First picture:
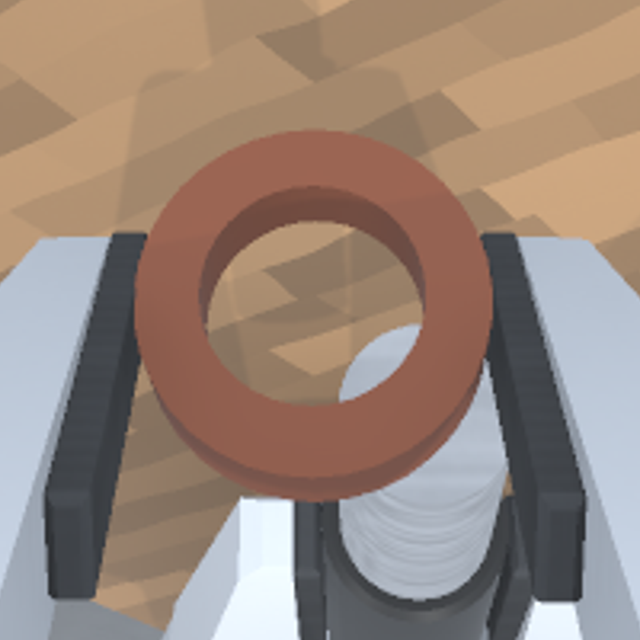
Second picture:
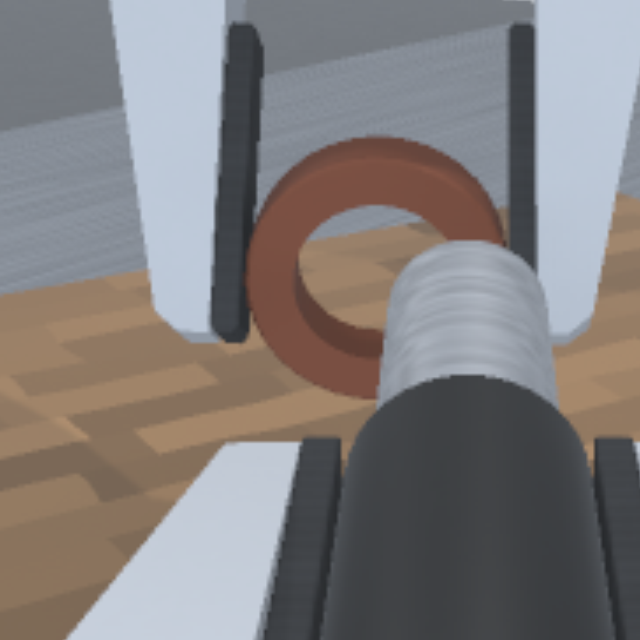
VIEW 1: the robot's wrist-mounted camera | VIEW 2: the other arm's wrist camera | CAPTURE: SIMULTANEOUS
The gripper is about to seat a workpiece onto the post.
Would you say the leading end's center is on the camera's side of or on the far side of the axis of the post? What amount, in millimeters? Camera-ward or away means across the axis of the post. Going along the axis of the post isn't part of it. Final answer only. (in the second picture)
2.2 mm to the far side

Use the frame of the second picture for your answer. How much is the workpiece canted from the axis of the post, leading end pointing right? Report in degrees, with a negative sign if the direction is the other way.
1
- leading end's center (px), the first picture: x=315, y=323
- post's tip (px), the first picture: x=427, y=410
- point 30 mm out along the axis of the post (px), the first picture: x=453, y=183
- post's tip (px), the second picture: x=467, y=314
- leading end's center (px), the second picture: x=377, y=283
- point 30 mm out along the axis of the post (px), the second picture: x=467, y=170
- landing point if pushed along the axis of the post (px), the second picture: x=369, y=338
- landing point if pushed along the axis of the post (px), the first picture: x=317, y=383

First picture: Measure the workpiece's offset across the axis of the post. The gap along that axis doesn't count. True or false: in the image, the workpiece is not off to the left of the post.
False
